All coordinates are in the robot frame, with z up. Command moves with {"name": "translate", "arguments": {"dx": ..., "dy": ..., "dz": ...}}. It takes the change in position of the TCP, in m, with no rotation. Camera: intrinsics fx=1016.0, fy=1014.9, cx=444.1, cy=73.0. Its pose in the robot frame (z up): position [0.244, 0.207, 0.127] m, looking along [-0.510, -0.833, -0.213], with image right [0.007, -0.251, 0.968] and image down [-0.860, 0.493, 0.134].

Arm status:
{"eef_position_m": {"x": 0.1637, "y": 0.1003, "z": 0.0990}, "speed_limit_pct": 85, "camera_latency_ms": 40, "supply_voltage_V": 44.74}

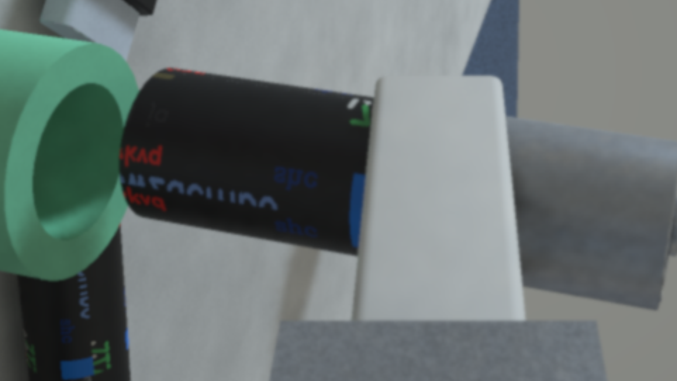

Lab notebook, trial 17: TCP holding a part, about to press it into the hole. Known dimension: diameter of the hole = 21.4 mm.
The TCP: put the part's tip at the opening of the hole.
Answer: {"name": "translate", "arguments": {"dx": -0.0003, "dy": 0.0064, "dz": -0.0080}}

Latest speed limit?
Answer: 85%
